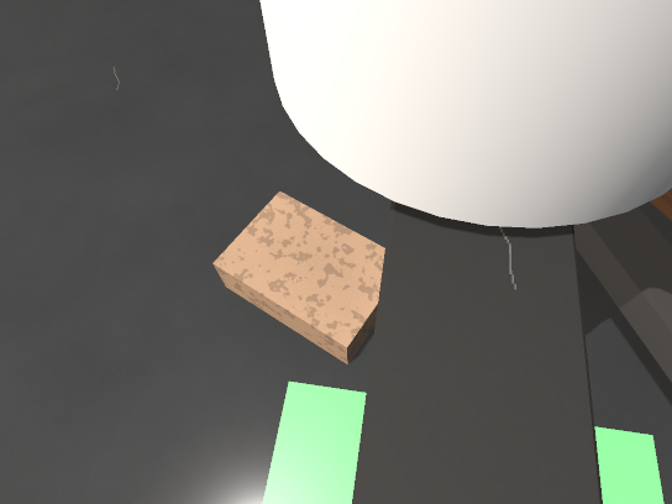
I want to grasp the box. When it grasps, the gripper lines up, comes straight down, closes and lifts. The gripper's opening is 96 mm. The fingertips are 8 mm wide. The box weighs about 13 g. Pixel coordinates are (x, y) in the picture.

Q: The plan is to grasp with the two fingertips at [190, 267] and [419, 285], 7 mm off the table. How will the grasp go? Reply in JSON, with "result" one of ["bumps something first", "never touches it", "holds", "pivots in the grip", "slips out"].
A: {"result": "holds"}
